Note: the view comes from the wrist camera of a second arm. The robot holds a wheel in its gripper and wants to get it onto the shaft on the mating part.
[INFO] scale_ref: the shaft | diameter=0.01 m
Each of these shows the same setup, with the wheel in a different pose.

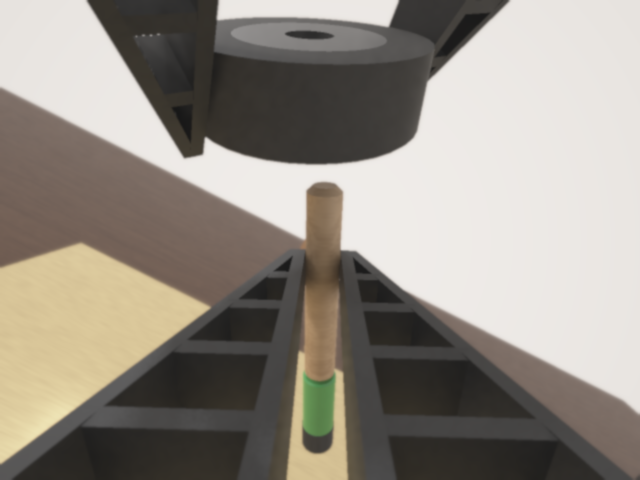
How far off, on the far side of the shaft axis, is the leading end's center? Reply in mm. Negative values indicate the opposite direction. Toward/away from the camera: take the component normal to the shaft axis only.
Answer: 3

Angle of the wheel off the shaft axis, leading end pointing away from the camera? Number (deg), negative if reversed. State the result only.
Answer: 12

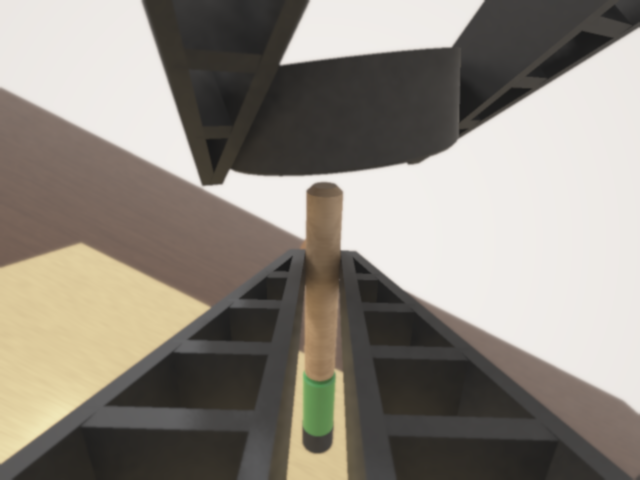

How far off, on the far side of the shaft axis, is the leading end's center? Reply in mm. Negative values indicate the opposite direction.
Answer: -4

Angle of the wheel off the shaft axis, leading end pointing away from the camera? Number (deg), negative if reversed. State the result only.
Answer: -2

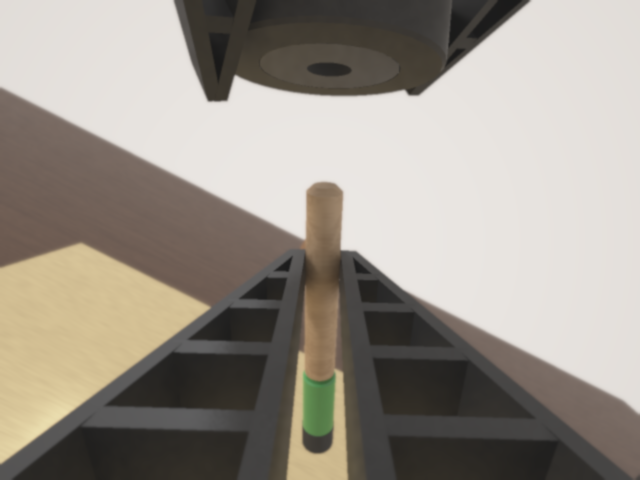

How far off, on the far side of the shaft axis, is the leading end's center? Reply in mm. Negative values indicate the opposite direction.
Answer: 5

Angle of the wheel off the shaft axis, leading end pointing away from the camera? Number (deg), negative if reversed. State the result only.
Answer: -17

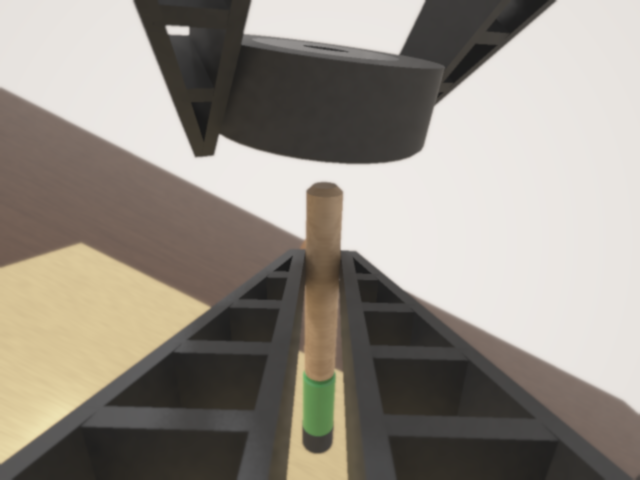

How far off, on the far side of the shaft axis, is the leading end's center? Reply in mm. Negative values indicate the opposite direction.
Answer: 4

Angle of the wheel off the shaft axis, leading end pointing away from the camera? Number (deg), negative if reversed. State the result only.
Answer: 5

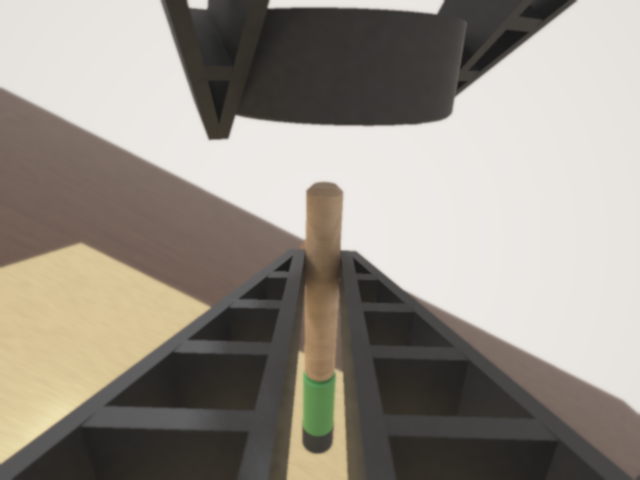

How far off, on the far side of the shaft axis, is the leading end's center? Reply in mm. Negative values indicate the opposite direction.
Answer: 2

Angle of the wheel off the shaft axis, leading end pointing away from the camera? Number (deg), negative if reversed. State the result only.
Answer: 0

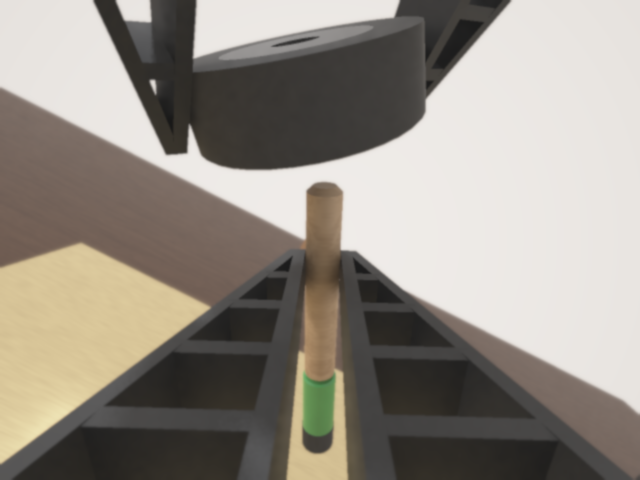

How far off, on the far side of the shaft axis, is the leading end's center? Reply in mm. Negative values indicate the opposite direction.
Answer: -1

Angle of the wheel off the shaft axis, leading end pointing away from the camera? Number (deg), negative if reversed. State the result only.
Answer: 8

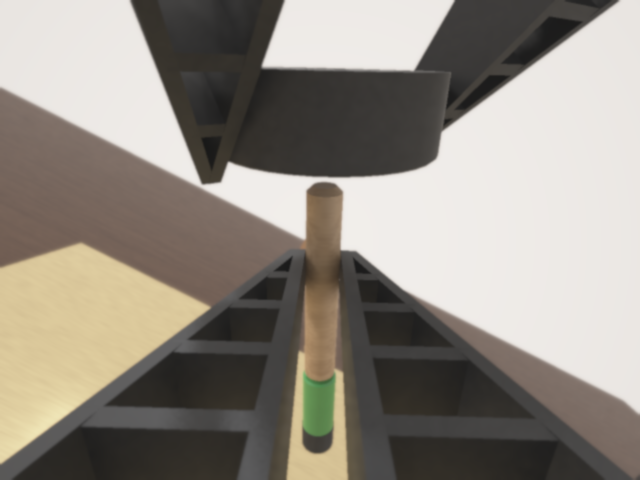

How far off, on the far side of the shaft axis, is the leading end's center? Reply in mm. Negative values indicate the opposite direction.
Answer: 0

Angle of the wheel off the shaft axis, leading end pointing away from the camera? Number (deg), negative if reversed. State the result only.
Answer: 0
